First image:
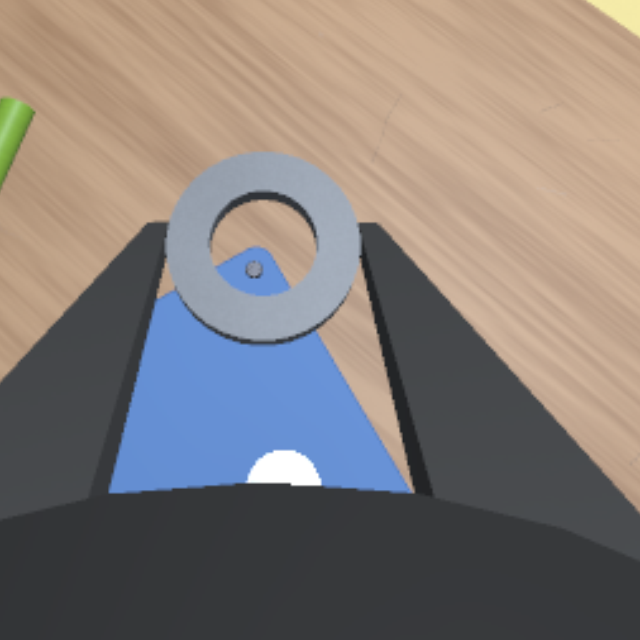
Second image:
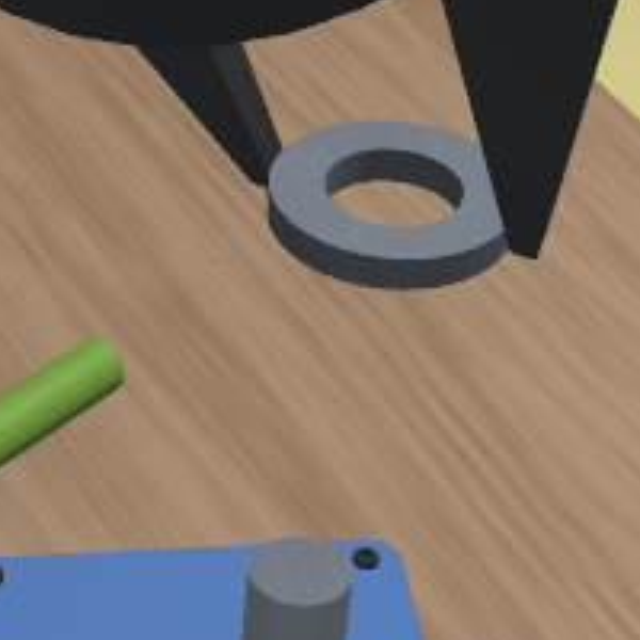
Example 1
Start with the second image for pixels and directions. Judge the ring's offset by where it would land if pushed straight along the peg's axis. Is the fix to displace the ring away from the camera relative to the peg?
No

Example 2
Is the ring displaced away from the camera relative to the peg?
Yes

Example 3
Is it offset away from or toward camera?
Away

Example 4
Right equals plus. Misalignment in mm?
6.5 mm

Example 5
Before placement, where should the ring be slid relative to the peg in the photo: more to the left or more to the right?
It should be slid more to the left.

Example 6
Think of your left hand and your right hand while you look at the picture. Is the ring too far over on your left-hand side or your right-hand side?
It's too far over on the right-hand side.
